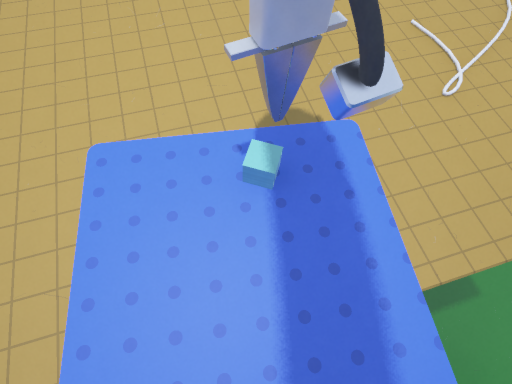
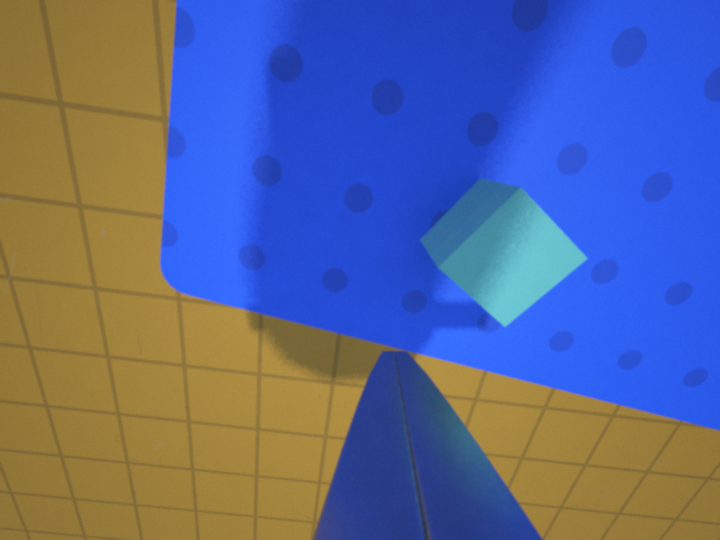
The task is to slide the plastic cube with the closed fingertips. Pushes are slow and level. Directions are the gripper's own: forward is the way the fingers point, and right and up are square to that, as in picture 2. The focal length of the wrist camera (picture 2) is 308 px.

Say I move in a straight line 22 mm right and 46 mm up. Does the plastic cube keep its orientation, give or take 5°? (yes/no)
no

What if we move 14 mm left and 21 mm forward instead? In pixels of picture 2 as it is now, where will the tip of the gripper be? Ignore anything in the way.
(355, 330)

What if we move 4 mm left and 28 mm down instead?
(382, 418)

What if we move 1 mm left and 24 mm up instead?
(391, 301)

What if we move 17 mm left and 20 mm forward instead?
(350, 331)

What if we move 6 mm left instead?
(376, 360)
